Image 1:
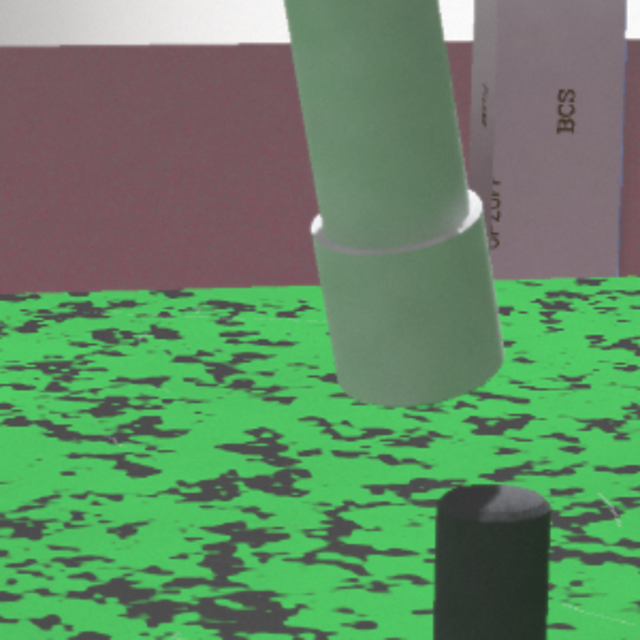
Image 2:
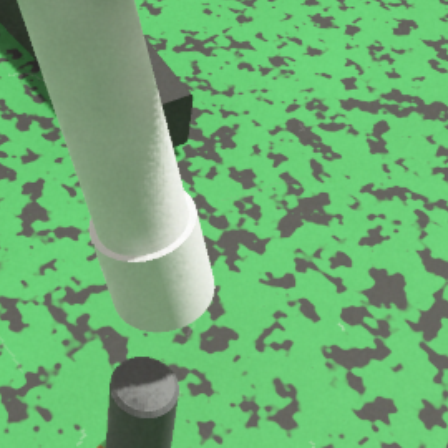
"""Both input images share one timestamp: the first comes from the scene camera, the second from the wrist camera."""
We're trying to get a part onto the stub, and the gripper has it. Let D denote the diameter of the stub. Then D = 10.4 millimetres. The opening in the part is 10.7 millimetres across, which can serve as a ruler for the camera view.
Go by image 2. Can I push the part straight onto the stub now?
Not yet. Tilt the part's tail end 16° to the right, pivoting on its bottom. Shift the part 1.2 mm to the left and 9.5 mm toward the viewer. Then guide it straight on.
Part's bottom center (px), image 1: (421, 368)
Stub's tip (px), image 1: (493, 497)
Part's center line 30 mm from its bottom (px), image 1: (372, 66)
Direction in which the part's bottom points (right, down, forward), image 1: [0.14, 0.92, 0.38]
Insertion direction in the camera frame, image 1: [-0.02, 0.98, 0.18]
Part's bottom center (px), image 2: (163, 291)
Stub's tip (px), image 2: (144, 383)
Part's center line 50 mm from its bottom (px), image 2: (82, 19)
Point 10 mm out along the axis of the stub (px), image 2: (149, 343)
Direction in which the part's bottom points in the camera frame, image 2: [0.26, 0.80, 0.54]
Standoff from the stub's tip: 10.1 mm
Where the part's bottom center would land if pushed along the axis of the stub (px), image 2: (158, 332)
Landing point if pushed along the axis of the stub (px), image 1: (418, 475)

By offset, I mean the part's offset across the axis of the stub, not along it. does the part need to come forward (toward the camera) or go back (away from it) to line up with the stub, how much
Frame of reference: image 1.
forward, 6.7 mm

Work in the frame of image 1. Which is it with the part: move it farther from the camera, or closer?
Move it closer to the camera, 6.7 mm.
